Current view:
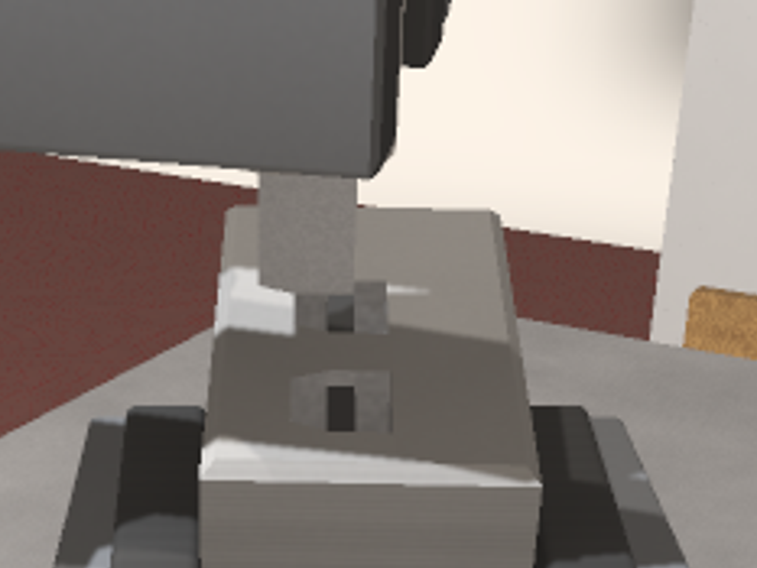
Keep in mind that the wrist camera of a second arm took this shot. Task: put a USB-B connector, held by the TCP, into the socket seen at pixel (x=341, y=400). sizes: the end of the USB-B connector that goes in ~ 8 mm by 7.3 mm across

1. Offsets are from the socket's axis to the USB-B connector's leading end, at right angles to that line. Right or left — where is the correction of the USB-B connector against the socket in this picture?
Right

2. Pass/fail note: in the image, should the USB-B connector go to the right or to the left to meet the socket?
To the right

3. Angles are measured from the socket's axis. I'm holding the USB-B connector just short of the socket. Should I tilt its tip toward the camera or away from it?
Toward the camera.

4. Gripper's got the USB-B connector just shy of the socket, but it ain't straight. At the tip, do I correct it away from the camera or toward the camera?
Toward

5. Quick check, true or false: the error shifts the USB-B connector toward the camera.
False
